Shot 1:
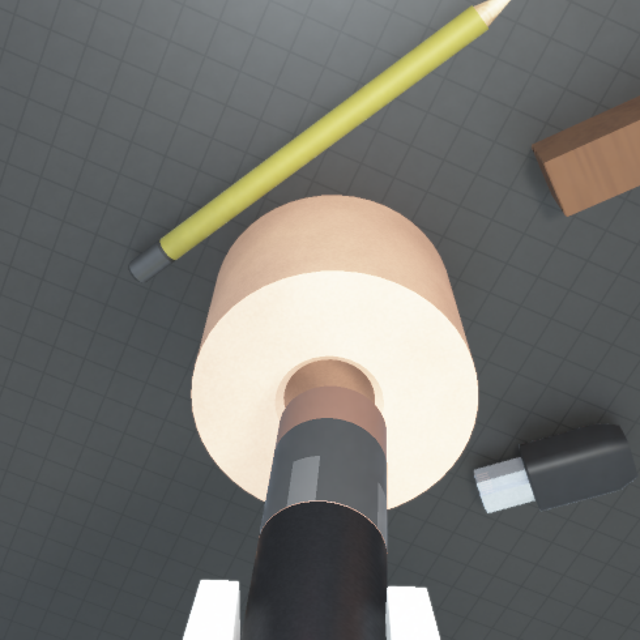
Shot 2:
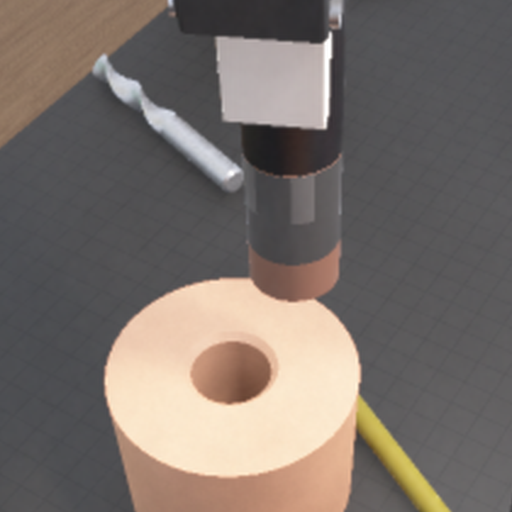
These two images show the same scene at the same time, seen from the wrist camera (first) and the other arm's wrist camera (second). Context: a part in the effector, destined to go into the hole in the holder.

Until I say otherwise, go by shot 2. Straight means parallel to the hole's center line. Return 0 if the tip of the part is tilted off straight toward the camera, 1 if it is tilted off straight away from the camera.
0

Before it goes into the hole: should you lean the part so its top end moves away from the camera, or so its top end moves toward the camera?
toward

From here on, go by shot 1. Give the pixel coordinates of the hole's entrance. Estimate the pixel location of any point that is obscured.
(329, 403)

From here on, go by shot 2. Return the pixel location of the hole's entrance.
(230, 367)

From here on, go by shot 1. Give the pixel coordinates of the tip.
(332, 431)

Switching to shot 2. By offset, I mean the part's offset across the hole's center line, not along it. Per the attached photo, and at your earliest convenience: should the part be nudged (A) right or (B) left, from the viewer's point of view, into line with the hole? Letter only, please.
B

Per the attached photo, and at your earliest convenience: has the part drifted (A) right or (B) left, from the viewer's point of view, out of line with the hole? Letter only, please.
A

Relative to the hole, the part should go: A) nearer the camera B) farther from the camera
B

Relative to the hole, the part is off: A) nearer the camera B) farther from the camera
A

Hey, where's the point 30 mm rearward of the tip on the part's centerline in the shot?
(292, 164)

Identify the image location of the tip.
(294, 272)

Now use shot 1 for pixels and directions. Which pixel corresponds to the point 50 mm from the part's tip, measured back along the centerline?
(315, 625)

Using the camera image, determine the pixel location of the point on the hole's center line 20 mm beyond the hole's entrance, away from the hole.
(329, 452)

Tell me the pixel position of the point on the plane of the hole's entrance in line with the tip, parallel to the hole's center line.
(331, 339)

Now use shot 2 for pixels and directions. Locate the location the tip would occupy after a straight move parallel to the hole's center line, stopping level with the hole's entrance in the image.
(294, 374)

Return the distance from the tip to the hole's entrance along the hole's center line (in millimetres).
38.0 mm

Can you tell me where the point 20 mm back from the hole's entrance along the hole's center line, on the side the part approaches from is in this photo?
(226, 316)

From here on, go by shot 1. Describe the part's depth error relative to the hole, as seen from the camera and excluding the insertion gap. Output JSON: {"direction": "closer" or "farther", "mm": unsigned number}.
{"direction": "closer", "mm": 17.3}

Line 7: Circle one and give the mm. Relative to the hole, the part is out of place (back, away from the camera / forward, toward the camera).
Forward, toward the camera, 17.3 mm
